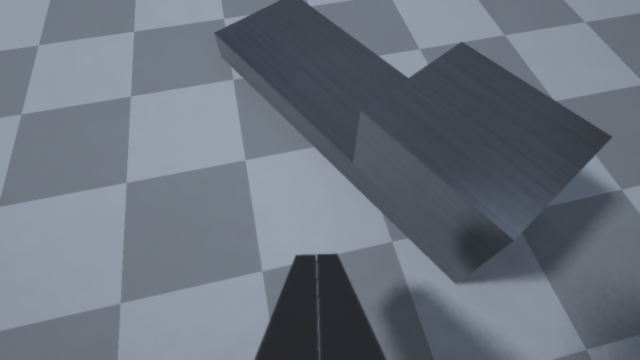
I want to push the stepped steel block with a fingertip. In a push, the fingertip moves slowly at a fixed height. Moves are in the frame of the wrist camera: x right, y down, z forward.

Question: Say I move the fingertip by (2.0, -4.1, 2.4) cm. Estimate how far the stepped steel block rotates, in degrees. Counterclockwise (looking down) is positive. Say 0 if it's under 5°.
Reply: 0
